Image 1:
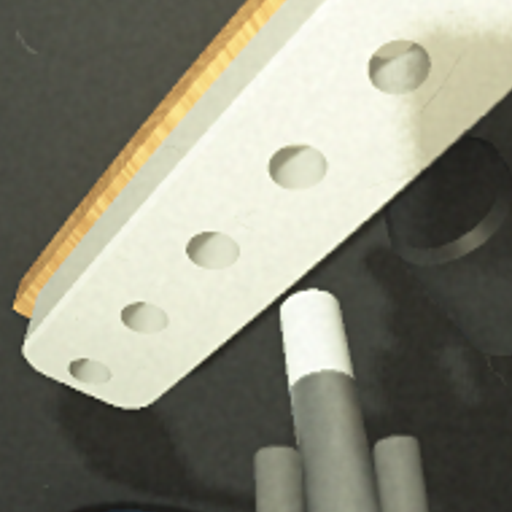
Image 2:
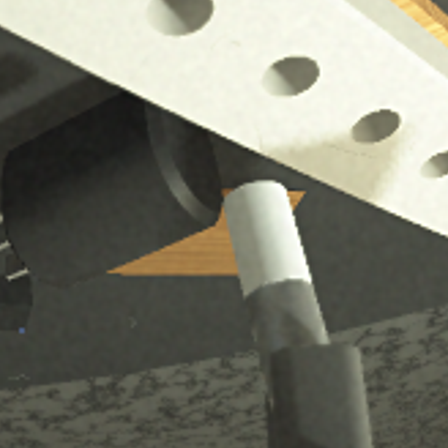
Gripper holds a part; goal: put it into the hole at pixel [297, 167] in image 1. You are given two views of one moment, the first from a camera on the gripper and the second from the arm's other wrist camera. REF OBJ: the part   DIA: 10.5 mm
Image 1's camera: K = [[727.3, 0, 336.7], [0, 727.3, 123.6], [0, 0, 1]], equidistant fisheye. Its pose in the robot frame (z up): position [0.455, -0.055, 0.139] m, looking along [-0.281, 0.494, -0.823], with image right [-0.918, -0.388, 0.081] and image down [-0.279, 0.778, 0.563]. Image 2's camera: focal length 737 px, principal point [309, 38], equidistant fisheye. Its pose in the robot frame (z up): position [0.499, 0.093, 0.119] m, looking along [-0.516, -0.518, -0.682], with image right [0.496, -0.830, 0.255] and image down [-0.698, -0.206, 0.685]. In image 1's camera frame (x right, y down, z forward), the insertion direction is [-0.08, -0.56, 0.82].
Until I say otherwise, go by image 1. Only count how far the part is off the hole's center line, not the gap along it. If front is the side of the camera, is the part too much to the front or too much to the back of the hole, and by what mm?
Too much to the back, 12 mm.
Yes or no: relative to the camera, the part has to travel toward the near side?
Yes
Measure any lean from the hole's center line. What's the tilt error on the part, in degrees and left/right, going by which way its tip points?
4° left
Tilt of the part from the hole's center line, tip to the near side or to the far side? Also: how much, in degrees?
0°
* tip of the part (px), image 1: [309, 308]
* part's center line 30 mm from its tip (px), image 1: [334, 454]
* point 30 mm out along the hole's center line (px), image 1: [305, 282]
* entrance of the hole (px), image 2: [290, 77]
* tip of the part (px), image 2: [254, 196]
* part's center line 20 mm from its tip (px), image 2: [282, 308]
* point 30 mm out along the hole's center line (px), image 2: [335, 209]
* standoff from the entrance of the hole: 25 mm
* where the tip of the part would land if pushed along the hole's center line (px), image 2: [225, 85]
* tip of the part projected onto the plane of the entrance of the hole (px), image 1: [303, 215]
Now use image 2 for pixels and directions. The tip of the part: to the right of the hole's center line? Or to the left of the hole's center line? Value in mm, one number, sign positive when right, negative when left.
-12
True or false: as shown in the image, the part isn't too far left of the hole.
False
